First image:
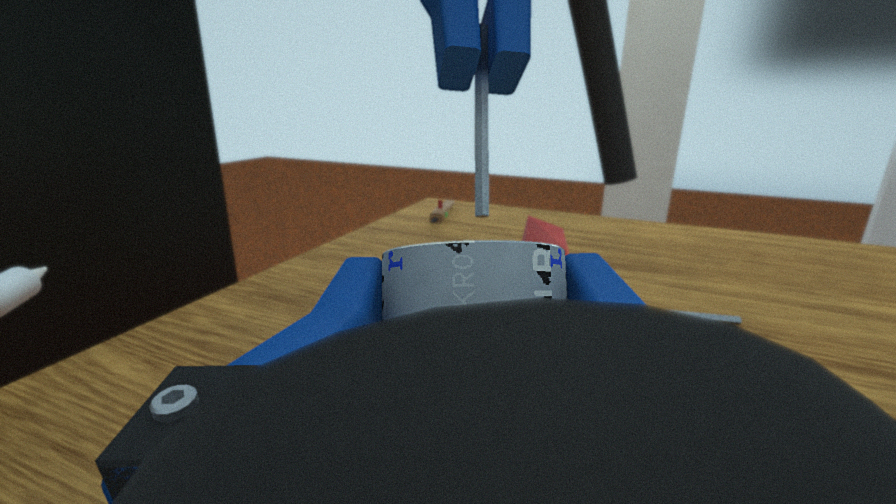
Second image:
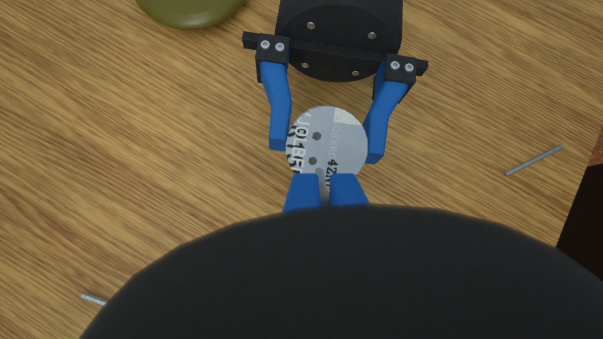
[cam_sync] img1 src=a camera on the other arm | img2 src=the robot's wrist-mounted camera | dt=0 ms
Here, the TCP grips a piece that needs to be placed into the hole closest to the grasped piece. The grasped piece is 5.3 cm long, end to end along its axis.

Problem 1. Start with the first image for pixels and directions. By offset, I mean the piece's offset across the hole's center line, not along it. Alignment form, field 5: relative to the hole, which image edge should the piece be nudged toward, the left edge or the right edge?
Right edge
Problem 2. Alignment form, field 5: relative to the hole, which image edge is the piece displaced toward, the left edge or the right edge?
Left edge
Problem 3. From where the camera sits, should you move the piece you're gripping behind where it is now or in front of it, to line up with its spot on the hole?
In front
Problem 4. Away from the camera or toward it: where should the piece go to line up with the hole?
Toward it
